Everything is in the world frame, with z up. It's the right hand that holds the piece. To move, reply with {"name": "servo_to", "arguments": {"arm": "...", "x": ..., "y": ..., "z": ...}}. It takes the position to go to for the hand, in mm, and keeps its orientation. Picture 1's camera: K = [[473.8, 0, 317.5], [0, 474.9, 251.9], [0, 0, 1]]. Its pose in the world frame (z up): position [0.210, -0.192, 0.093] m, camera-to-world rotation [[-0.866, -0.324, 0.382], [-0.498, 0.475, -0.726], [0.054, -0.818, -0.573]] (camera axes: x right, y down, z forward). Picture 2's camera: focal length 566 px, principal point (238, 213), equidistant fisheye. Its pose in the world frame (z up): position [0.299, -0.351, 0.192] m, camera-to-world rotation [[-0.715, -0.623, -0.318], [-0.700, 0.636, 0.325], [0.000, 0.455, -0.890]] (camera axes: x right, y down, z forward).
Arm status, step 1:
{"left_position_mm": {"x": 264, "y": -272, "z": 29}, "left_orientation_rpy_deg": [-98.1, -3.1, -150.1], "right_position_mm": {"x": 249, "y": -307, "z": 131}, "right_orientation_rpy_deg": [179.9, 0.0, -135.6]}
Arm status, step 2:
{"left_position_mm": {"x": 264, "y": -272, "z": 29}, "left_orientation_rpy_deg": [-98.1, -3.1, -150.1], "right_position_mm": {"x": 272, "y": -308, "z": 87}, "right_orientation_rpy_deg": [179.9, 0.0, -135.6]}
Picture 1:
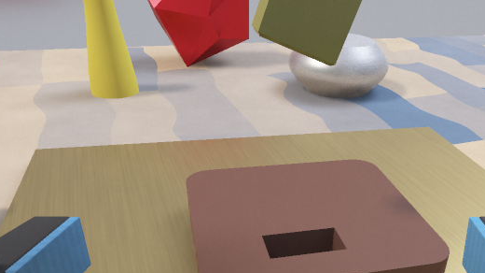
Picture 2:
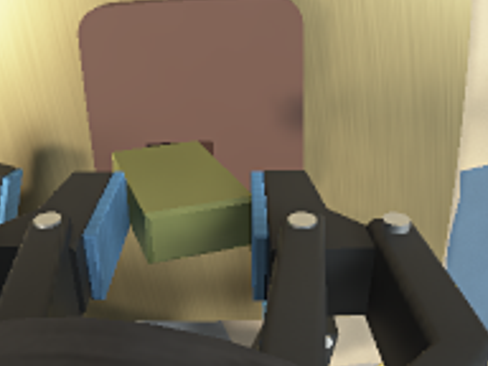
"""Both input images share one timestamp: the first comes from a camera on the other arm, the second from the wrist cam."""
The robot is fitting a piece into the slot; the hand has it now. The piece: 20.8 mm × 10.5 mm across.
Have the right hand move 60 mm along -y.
{"name": "servo_to", "arguments": {"arm": "right", "x": 272, "y": -368, "z": 87}}
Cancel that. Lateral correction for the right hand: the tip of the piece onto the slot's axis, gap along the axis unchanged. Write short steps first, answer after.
Now at {"x": 272, "y": -308, "z": 87}
Move by {"x": -13, "y": 12, "z": 0}
x: 272 - 13 = 259
y: -308 + 12 = -296
z: 87 + 0 = 87
So: {"name": "servo_to", "arguments": {"arm": "right", "x": 259, "y": -296, "z": 87}}
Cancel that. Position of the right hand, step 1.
{"x": 249, "y": -307, "z": 131}
